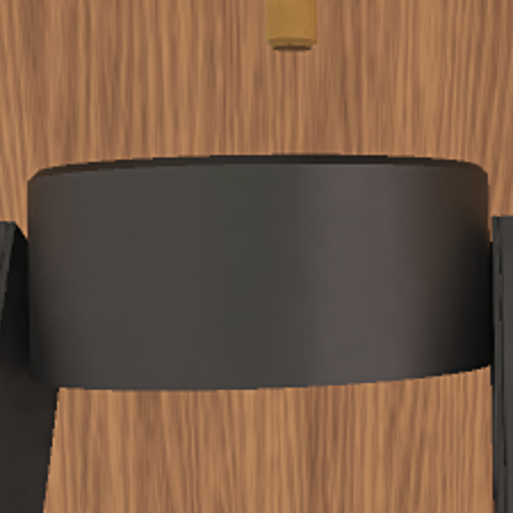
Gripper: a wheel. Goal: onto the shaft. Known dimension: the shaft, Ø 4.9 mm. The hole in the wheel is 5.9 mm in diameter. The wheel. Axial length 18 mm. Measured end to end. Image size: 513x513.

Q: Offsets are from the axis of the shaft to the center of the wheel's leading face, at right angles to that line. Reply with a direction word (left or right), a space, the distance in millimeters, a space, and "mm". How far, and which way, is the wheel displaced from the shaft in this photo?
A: left 2.6 mm
